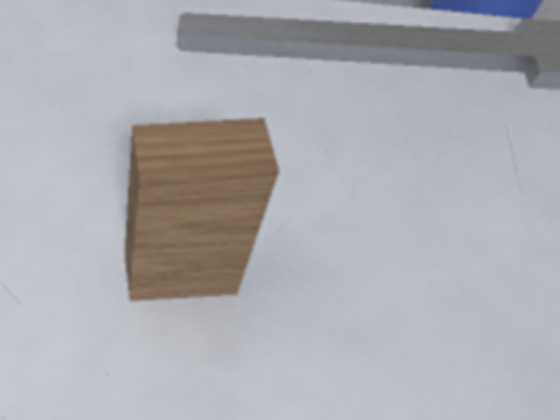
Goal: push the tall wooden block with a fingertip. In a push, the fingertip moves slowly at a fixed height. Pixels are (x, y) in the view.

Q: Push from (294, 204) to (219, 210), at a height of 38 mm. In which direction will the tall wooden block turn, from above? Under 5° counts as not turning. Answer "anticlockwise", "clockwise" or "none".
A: anticlockwise
